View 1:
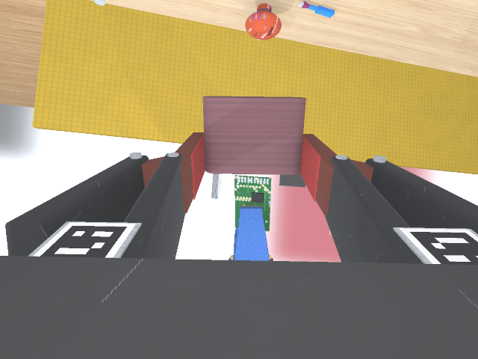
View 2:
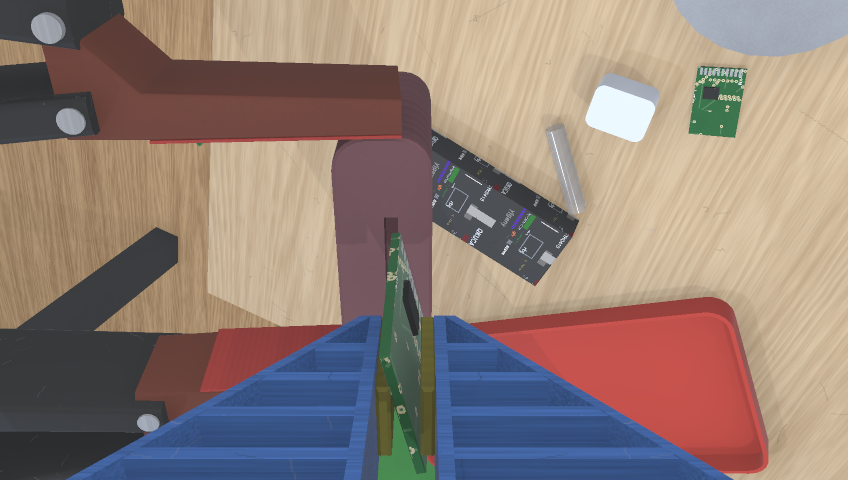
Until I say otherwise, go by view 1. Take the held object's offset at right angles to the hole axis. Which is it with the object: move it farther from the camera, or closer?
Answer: Move it closer to the camera, 3.7 mm.
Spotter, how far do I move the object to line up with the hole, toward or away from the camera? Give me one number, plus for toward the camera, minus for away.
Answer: +3.7 mm
